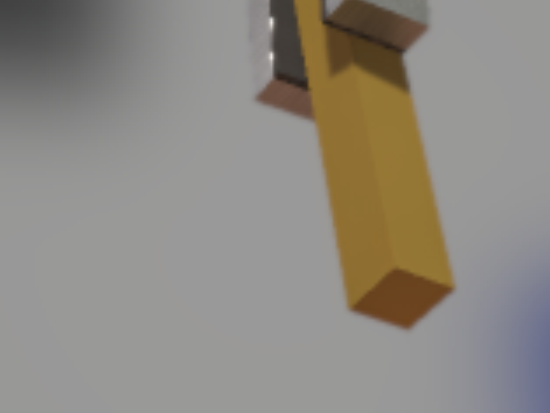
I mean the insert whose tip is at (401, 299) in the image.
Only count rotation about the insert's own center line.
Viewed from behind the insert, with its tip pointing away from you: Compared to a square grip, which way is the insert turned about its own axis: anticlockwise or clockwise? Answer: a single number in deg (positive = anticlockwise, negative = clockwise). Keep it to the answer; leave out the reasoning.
4
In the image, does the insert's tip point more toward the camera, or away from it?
Toward
